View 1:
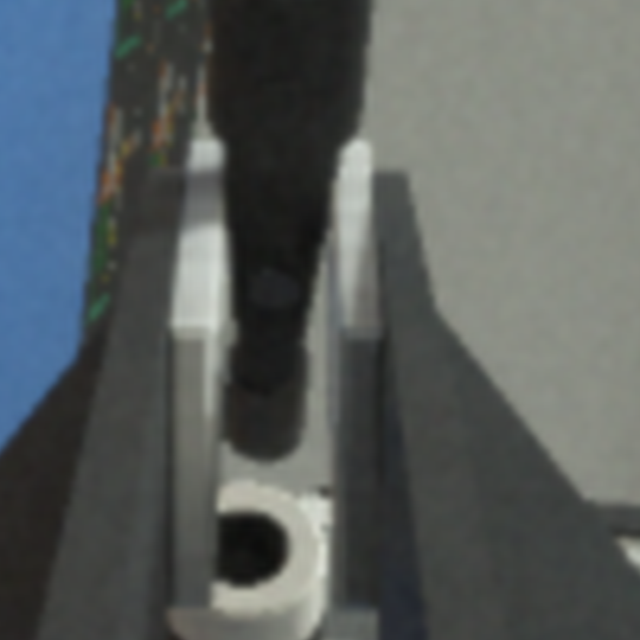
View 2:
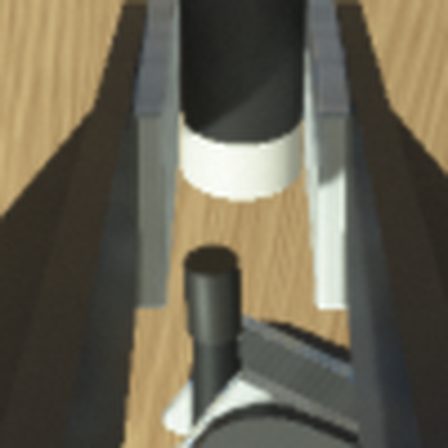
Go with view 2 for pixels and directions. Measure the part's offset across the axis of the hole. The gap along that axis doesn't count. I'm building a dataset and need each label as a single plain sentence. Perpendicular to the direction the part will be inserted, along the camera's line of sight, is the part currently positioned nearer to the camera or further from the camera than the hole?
It is positioned nearer to the camera.
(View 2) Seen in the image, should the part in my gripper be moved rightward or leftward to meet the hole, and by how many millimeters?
Rightward, 2.9 mm
